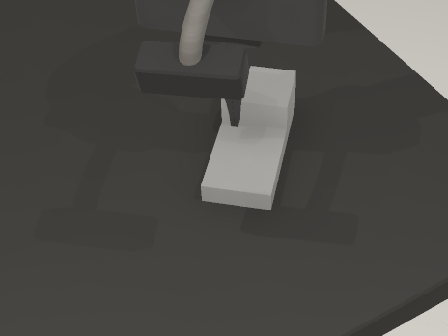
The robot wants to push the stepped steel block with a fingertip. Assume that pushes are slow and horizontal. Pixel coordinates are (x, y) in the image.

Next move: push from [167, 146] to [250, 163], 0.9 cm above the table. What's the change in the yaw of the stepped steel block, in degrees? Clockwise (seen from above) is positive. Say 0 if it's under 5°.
-28
